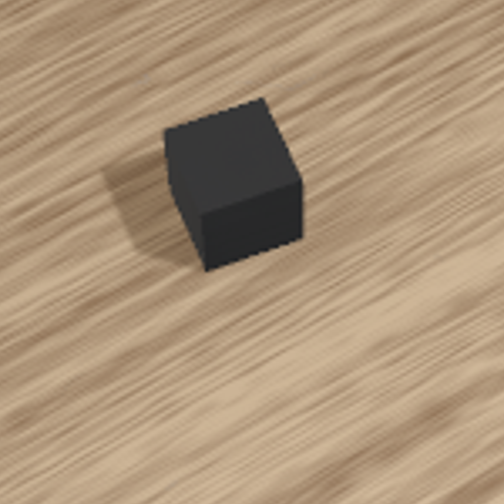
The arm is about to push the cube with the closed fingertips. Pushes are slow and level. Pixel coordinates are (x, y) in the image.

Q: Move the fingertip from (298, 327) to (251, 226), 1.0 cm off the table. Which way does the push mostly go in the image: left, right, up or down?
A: up

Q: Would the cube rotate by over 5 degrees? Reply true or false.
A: false
